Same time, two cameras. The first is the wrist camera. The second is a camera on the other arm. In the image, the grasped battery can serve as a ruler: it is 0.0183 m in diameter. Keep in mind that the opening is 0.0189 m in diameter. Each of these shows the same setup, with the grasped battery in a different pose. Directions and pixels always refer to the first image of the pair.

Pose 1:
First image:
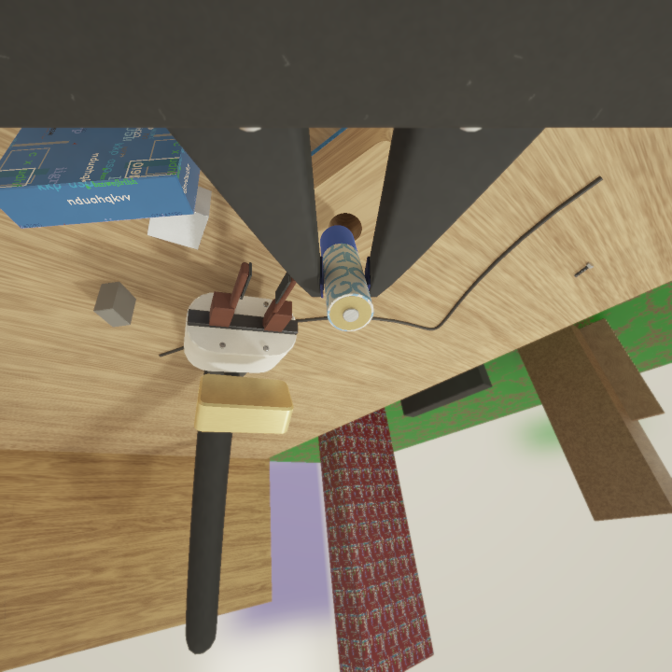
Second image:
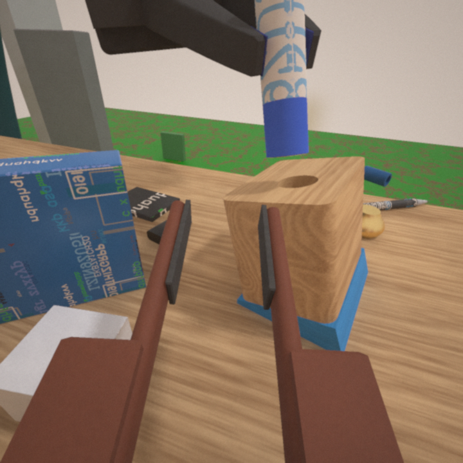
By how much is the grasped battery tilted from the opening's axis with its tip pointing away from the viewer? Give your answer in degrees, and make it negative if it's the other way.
7

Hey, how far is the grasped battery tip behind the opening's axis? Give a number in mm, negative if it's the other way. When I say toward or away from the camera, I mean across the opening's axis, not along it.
0.3

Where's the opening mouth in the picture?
(345,228)

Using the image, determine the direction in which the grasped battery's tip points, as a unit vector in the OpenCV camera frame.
[-0.08, -0.65, 0.76]

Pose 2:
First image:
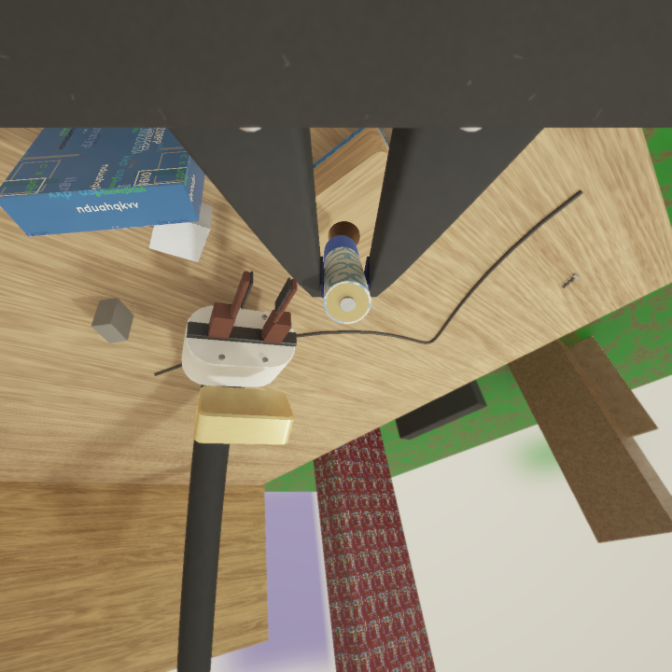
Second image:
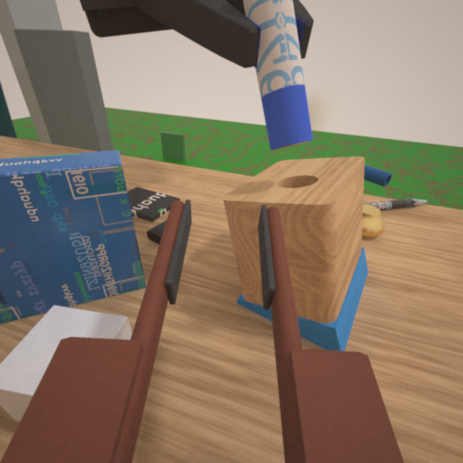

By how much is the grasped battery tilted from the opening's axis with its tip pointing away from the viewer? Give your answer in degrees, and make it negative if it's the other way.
12

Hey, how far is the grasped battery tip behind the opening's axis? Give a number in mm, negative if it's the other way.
0.6

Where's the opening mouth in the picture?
(343,236)

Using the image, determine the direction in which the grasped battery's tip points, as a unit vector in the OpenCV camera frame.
[-0.03, -0.52, 0.86]

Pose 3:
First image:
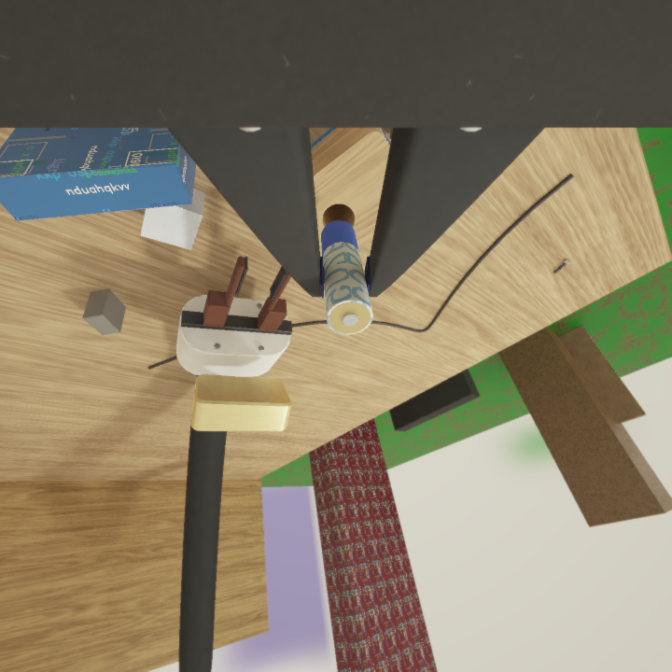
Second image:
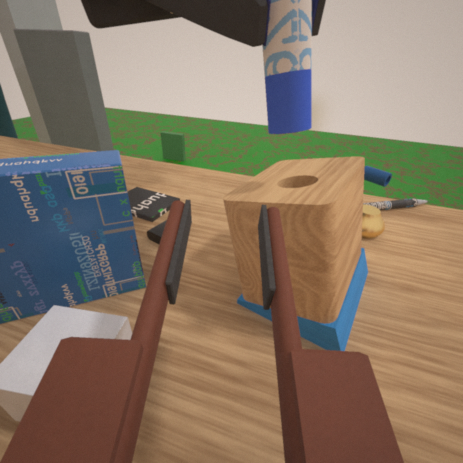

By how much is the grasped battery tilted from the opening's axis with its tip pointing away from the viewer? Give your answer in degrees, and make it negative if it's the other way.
-1

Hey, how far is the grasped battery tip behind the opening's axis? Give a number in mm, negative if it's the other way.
-1.4

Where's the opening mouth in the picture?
(338,219)

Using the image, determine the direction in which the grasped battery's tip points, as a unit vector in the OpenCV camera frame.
[-0.07, -0.71, 0.71]

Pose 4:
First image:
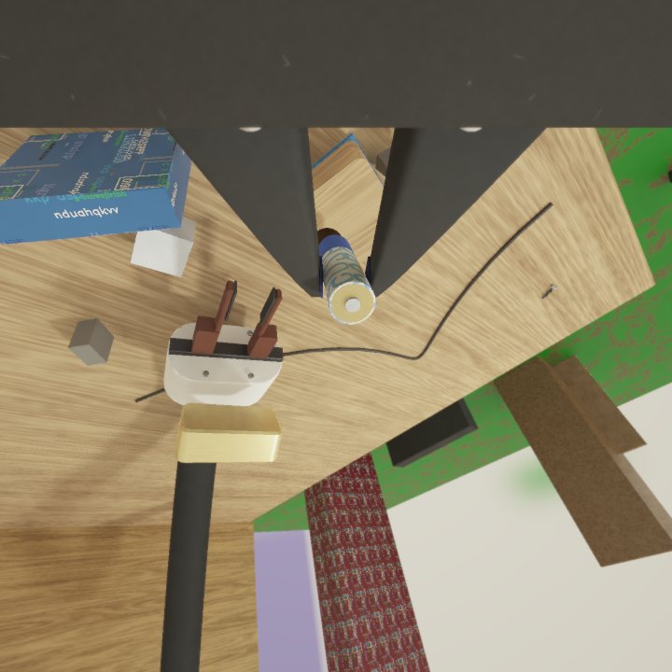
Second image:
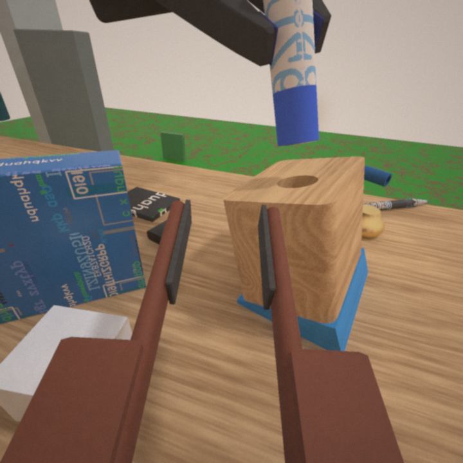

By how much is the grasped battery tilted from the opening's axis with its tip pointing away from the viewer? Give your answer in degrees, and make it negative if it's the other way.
6

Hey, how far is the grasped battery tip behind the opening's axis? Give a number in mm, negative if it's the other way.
-2.1

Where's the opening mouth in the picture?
(327,243)

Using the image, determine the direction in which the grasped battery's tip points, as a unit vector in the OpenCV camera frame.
[-0.11, -0.52, 0.84]
